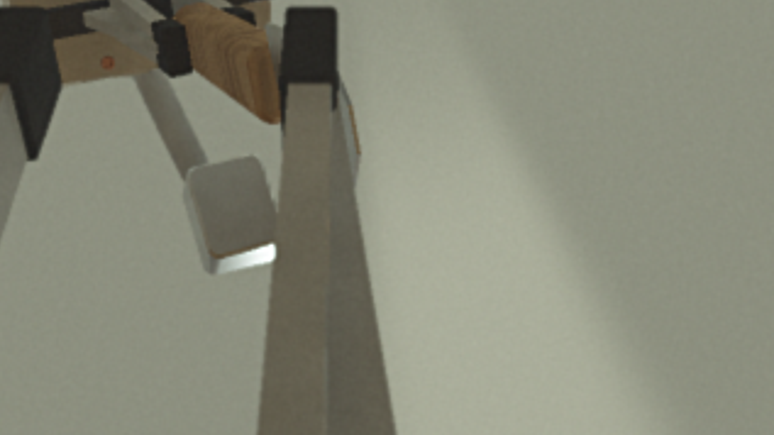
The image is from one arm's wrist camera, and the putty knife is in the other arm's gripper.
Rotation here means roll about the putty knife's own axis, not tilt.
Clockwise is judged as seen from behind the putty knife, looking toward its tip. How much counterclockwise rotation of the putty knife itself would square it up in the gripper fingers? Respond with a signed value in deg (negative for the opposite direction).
2.9
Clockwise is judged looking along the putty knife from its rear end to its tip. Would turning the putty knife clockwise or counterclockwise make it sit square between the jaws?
Counterclockwise
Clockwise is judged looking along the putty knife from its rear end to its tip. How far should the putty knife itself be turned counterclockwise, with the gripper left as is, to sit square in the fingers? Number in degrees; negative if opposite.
2.9
